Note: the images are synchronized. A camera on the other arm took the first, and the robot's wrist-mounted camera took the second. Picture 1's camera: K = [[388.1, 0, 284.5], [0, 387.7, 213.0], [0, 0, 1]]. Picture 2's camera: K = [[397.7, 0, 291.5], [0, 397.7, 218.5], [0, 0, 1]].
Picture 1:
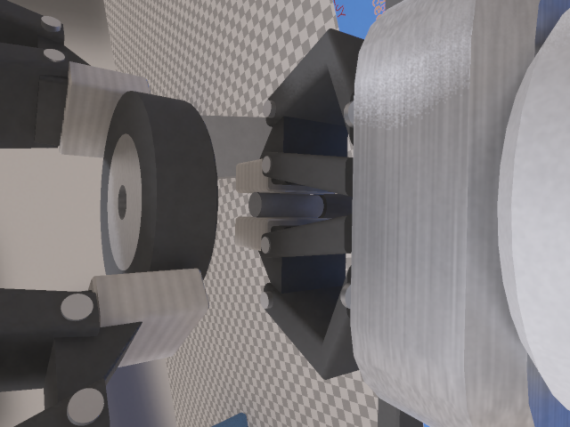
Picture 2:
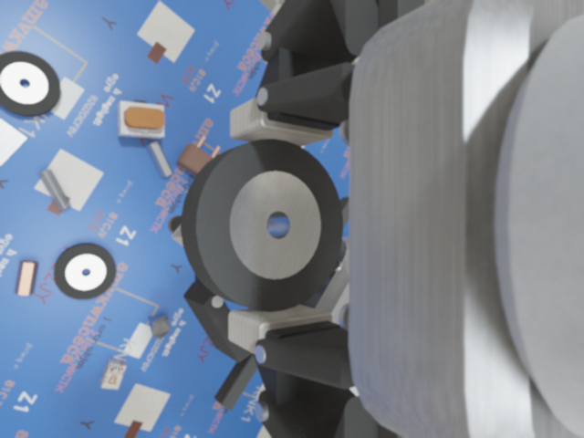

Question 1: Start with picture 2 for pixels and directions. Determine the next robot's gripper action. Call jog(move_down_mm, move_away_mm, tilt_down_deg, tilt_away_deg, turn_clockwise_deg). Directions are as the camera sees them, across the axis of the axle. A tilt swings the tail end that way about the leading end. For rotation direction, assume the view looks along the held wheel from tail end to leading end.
jog(-0.3, 0.3, 0, 0, 0)
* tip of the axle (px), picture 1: [254, 204]
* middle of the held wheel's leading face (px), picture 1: [174, 203]
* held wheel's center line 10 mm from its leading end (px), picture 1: [136, 202]
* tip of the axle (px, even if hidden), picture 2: [226, 224]
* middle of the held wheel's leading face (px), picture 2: [257, 225]
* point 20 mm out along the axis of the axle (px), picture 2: [251, 224]
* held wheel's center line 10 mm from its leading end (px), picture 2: [273, 225]
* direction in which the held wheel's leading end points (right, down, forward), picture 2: [-0.57, 0.01, 0.82]
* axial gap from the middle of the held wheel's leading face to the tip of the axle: 25 mm
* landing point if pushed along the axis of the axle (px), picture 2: [226, 225]
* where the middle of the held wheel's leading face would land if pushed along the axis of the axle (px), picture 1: [254, 206]
